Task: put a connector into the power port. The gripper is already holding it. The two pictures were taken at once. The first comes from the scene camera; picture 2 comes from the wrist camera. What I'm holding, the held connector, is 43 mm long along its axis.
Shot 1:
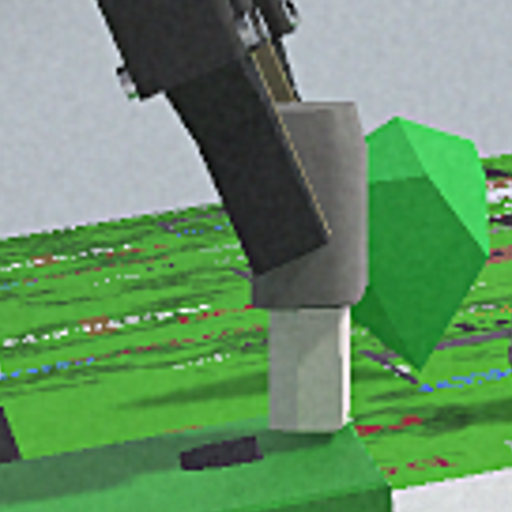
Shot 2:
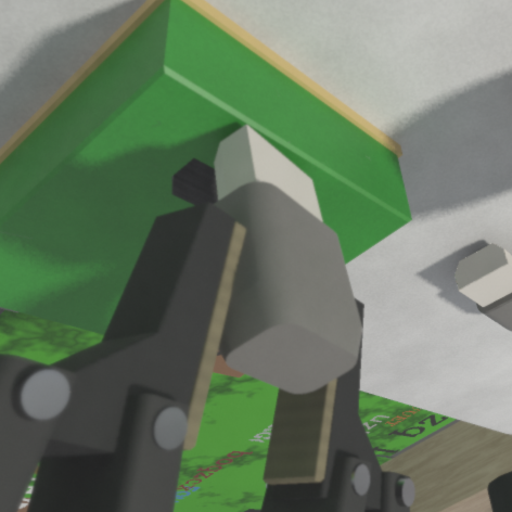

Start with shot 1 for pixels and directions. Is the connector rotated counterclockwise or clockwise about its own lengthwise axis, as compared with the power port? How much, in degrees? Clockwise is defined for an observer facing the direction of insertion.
10 degrees clockwise

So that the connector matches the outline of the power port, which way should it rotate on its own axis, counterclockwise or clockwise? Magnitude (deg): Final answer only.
10 degrees counterclockwise

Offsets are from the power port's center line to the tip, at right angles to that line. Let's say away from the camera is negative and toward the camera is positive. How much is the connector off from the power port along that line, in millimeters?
-1 mm

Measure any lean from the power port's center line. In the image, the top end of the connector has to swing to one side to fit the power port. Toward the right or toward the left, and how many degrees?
Toward the left, 6°

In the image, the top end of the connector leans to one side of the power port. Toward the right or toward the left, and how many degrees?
Toward the right, 6°
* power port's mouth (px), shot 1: (220, 454)
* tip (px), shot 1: (310, 420)
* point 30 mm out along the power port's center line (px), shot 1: (195, 235)
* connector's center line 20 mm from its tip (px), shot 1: (309, 273)
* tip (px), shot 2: (260, 166)
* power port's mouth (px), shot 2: (219, 194)
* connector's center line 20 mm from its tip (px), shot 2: (274, 244)
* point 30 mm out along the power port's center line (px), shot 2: (217, 324)
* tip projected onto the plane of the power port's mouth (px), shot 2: (259, 158)
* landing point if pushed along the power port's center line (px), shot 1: (312, 436)

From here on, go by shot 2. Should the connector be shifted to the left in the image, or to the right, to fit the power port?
It should be shifted to the left.

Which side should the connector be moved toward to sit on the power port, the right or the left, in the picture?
left

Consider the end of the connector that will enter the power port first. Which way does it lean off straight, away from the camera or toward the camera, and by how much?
Away from the camera, 4°

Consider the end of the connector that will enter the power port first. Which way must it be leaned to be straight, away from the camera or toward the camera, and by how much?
Toward the camera, 4°
